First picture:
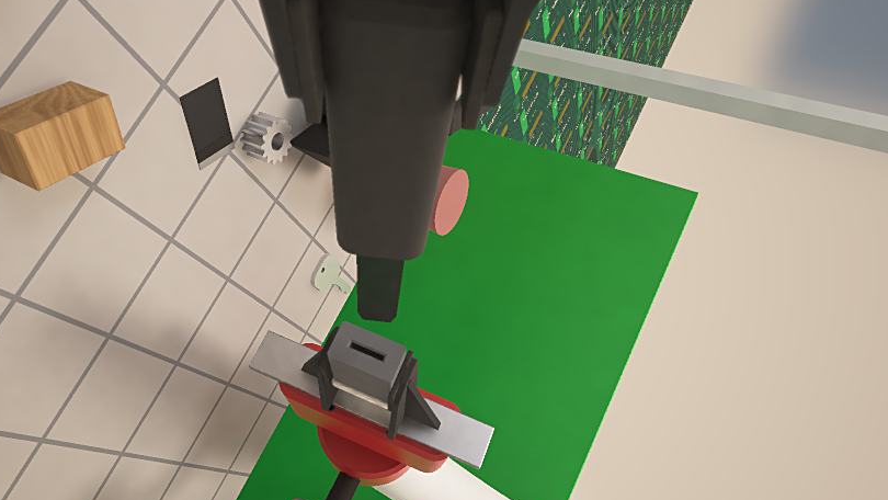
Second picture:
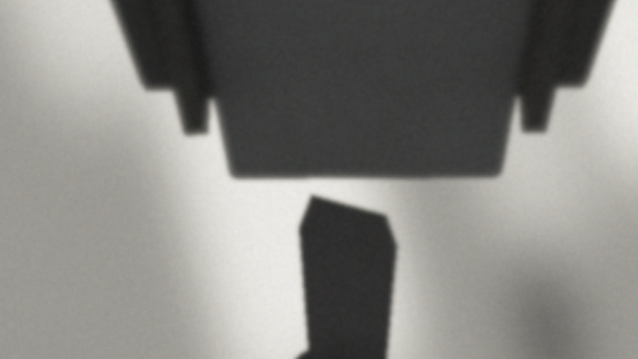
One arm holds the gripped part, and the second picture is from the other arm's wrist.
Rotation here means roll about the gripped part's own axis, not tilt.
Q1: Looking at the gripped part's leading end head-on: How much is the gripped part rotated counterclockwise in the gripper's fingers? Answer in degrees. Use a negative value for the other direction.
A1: 4.4

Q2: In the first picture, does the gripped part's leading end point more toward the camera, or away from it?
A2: away

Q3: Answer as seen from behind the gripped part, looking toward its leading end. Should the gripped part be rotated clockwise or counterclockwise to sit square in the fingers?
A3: counterclockwise

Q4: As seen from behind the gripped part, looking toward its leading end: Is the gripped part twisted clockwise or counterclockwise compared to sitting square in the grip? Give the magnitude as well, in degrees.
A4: clockwise, 4.4°
